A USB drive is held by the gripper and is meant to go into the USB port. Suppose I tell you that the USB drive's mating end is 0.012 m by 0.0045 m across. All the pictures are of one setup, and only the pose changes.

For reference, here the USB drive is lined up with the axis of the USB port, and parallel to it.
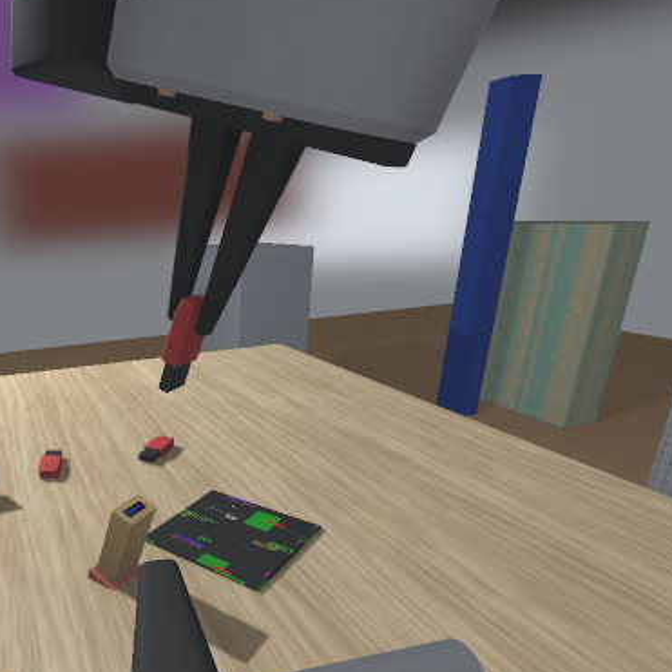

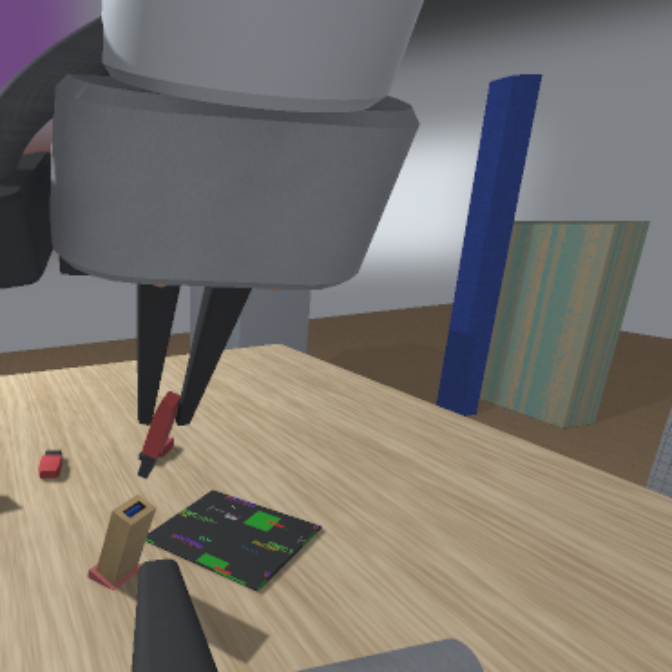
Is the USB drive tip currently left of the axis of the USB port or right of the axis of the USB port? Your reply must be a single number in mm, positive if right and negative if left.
0
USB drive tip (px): (146,470)

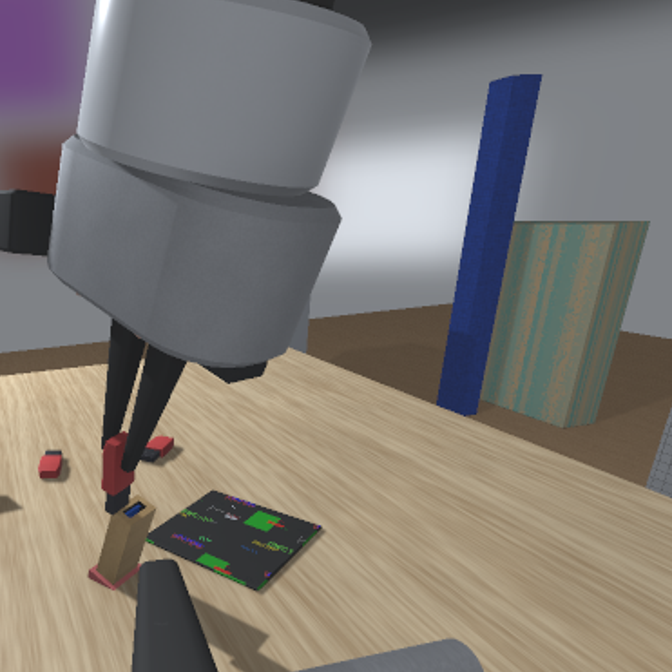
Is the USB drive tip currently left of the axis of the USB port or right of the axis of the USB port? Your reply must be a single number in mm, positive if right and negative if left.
-8
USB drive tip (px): (117,507)

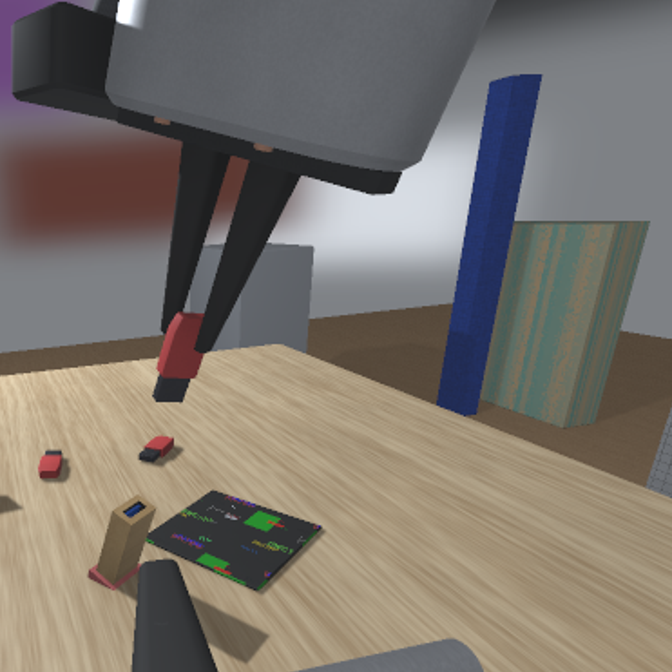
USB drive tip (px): (167,399)

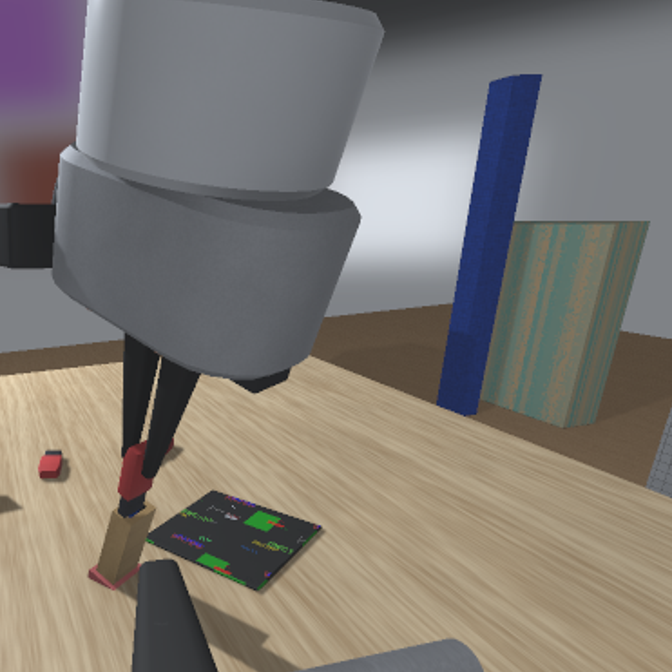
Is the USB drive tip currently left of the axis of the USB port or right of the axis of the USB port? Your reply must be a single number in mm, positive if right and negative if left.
-2
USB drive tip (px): (130,510)

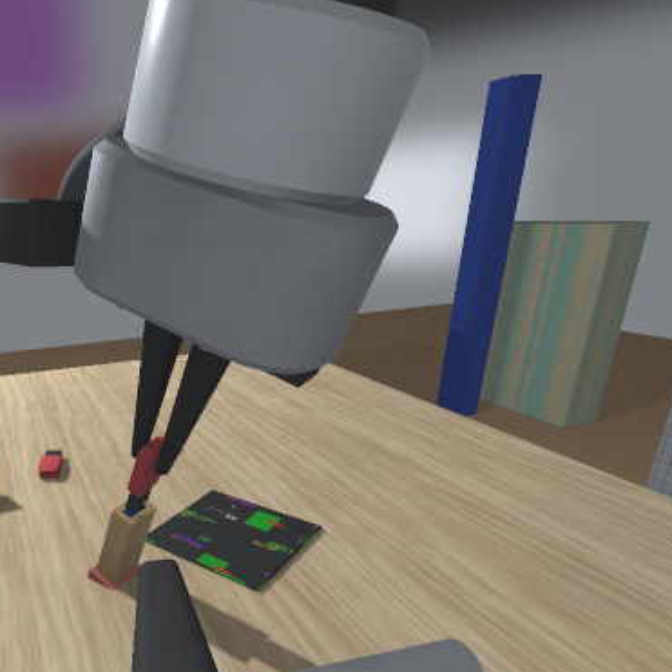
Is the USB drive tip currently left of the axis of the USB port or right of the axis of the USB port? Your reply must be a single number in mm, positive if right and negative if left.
0
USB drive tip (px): (136,503)

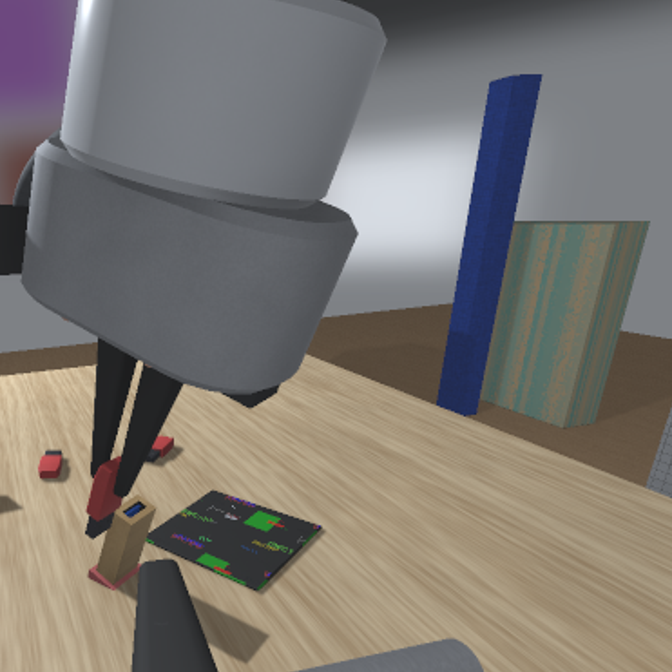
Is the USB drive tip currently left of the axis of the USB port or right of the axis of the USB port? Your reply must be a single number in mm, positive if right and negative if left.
-13
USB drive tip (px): (97,530)
